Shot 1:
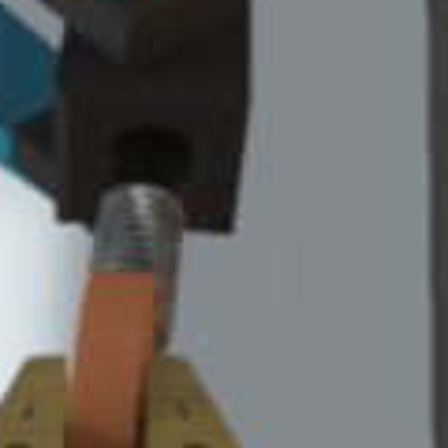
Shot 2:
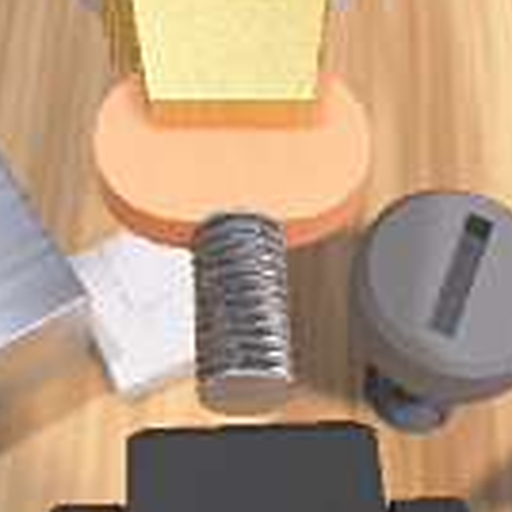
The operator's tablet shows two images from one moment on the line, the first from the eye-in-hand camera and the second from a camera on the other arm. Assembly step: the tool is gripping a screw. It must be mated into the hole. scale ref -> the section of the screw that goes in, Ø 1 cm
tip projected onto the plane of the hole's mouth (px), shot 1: [146, 172]
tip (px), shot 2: [245, 397]
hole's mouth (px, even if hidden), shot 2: [234, 473]
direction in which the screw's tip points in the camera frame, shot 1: [0.12, -0.70, 0.70]
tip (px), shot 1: [142, 214]
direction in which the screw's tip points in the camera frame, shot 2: [0.04, 0.74, -0.67]
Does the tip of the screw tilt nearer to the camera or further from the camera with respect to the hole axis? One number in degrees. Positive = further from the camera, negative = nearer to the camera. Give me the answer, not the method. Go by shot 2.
+2
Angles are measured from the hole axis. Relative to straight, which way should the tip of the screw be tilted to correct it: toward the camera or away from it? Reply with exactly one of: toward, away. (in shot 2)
toward
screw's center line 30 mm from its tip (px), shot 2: [231, 142]
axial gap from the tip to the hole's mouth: 7.4 mm
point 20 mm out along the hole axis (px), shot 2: [224, 287]
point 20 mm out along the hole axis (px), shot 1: [141, 284]
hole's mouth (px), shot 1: [151, 163]
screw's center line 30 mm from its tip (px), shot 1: [111, 422]
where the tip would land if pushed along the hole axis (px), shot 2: [250, 470]
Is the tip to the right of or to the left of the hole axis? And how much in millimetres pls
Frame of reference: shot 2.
right, 1.5 mm
